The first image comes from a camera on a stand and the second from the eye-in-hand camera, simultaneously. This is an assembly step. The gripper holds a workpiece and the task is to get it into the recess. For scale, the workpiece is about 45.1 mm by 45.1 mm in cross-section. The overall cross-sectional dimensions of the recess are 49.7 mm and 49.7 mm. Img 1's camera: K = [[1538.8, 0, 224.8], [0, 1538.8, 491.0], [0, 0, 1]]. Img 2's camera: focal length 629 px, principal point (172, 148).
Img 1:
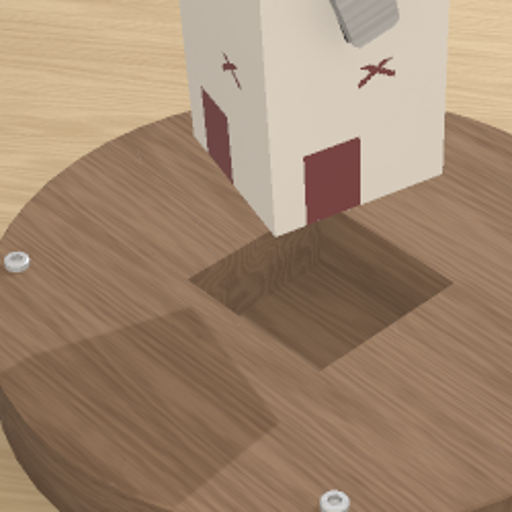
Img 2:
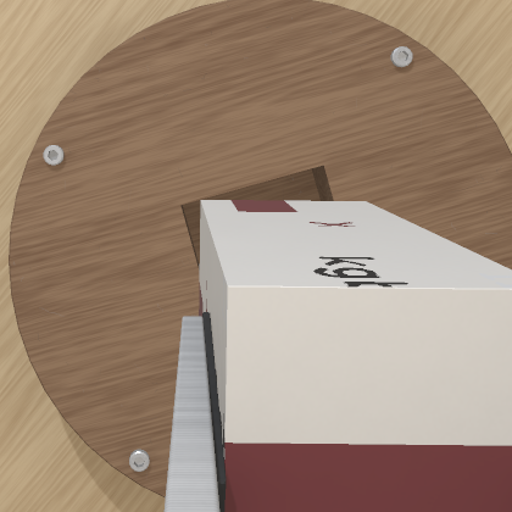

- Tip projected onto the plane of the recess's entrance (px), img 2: (263, 258)
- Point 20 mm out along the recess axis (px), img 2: (281, 267)
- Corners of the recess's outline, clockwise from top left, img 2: (180, 205), (323, 165), (364, 308), (220, 347)
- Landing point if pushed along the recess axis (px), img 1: (313, 275)
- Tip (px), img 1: (315, 154)
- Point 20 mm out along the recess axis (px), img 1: (321, 219)

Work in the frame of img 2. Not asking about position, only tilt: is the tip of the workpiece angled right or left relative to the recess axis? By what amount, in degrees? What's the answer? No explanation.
0.9° left

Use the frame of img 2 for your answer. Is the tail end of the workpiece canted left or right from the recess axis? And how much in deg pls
0.9° right
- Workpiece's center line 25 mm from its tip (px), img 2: (299, 311)

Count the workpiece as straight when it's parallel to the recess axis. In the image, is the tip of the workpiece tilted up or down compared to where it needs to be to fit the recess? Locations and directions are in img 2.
up

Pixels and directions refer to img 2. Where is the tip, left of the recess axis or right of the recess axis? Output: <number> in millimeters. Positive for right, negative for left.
-2.9

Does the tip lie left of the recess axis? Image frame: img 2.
Yes

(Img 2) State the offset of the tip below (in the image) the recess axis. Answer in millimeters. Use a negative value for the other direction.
0.5
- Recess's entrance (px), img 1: (320, 281)

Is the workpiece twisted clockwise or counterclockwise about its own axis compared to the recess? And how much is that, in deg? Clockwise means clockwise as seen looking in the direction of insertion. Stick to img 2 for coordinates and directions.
16.4° clockwise

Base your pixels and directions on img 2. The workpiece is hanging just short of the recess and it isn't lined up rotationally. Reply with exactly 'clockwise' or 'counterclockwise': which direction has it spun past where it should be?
clockwise
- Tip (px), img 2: (281, 282)
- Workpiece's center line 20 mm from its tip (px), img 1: (312, 86)
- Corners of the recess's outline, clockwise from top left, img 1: (187, 279), (321, 200), (454, 282), (318, 372)
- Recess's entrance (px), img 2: (272, 256)

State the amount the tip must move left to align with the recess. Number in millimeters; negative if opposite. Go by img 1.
-1.9

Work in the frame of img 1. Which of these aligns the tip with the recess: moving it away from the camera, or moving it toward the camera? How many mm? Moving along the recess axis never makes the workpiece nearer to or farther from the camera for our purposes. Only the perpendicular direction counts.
2.2 mm toward

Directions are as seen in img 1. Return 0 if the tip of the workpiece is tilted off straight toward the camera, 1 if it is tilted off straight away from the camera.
1

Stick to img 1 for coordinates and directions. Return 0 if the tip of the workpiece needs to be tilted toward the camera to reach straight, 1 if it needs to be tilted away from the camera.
0
